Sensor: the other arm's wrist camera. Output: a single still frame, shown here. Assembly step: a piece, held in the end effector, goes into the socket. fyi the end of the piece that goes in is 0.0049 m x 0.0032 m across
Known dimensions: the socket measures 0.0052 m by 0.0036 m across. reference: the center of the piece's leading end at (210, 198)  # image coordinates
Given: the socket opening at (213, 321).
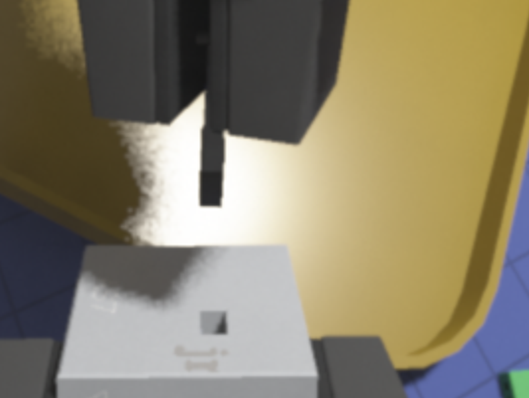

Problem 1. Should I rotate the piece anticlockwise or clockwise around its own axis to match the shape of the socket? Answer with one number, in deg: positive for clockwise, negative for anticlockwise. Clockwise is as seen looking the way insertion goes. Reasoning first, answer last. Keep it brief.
Across its tip, its midline runs from (198, 198) to (221, 198)
Matched to the socket, that would run from (198, 198) to (221, 198)
So it's rolled about 0°
Answer: 0
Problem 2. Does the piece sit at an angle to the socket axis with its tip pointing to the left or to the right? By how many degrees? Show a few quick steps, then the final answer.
Tip at (210, 198)
10 mm back along its center line: (213, 131)
If it were straight, that would be at (210, 128)
The difference has a component of 3.4 px to the right
At about 7.62 px/mm, that's 3.4 / 7.62 = 0.4 mm
Its tail end leans asin(0.4 / 10) = 2° that way, so its tip points to the left
Answer: 2 degrees left
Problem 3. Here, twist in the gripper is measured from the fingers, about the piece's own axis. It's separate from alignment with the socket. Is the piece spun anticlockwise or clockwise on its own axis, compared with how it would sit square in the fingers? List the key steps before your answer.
Across its tip, its midline runs from (198, 198) to (221, 198)
Square in the fingers, that would run from (198, 195) to (221, 201)
So it's rolled about 21° anticlockwise
Answer: anticlockwise
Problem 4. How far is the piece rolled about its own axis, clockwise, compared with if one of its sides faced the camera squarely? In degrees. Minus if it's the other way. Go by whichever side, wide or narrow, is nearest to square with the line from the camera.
-3
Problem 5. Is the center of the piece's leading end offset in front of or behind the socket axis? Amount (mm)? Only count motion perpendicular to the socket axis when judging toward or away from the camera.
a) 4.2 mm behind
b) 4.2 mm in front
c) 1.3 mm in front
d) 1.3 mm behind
d
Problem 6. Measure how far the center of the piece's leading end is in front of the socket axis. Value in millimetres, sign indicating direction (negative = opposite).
-1.3
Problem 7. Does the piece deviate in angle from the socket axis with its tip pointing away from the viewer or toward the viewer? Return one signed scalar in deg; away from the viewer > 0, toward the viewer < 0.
4
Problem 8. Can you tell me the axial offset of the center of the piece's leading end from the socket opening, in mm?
17.8
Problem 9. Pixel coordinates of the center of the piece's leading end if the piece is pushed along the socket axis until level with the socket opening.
(209, 315)
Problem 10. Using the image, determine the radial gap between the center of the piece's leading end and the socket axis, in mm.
1.4
